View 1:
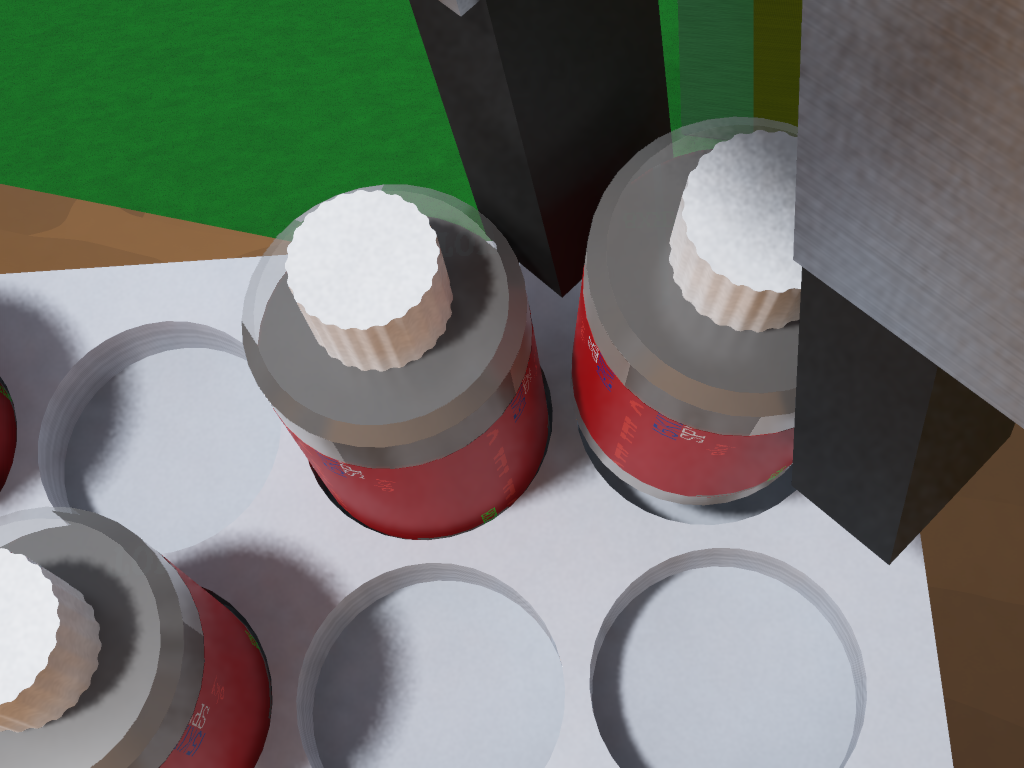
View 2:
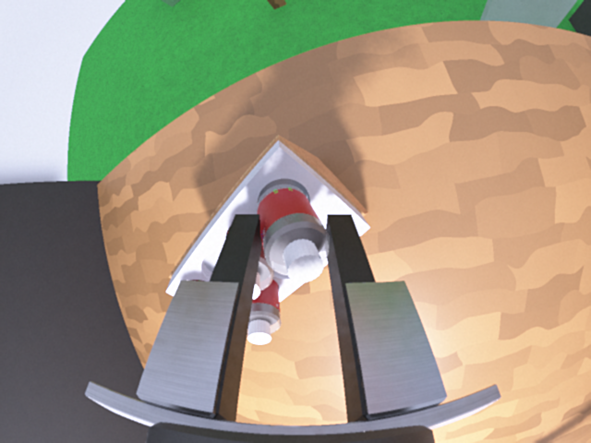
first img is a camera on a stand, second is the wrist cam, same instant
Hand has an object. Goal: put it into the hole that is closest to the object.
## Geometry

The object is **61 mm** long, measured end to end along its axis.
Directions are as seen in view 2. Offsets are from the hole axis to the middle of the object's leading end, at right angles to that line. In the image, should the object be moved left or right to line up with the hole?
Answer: Right

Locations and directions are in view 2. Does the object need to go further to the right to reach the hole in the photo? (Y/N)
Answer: Y

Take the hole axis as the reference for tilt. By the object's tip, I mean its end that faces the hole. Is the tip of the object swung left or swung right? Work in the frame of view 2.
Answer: It's swung left.
